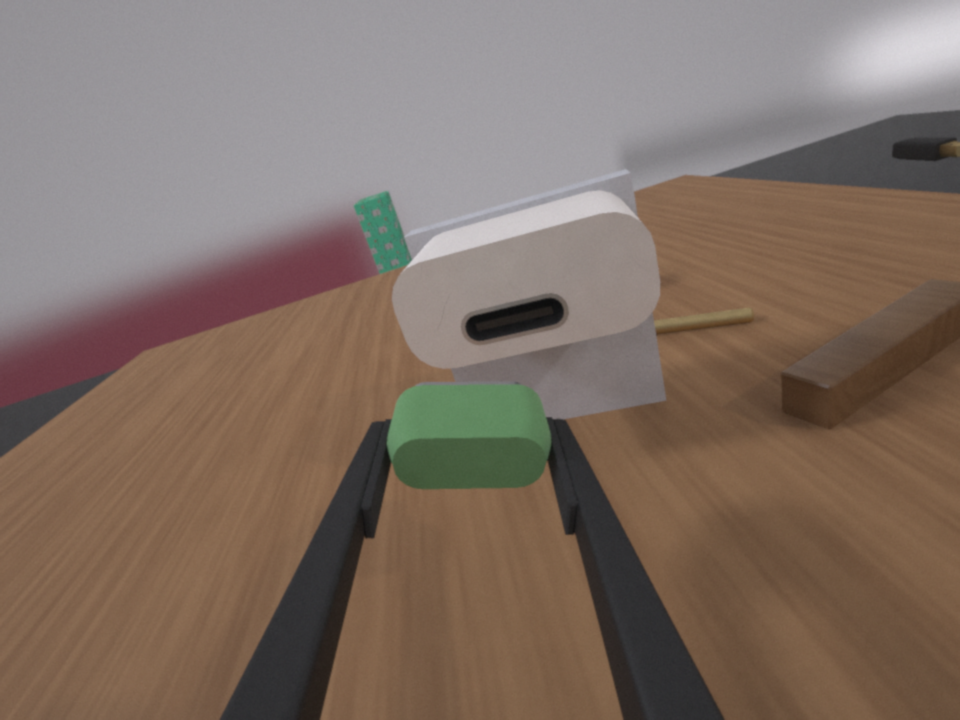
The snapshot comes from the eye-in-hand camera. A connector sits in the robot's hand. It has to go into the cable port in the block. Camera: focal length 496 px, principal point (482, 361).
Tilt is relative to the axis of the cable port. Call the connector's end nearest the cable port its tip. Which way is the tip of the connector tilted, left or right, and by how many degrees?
Left, 7 degrees
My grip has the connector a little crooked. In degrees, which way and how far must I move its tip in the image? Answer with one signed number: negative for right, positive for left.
-7°
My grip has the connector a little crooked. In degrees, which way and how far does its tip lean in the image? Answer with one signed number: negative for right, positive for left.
7°
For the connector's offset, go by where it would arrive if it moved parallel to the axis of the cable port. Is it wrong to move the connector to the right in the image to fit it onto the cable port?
No
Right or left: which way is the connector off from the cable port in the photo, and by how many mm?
Left, 7 mm
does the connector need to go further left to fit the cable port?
no
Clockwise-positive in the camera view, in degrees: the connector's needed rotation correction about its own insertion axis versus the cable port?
-17°
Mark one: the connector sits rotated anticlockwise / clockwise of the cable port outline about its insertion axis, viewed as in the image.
clockwise
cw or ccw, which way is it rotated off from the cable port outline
cw
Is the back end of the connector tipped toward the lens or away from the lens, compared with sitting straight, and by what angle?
Toward the lens, 3°
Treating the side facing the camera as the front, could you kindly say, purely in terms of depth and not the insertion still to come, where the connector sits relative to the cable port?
Behind it
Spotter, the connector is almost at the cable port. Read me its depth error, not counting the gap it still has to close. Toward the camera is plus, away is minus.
-9 mm
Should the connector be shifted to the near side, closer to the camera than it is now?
Yes
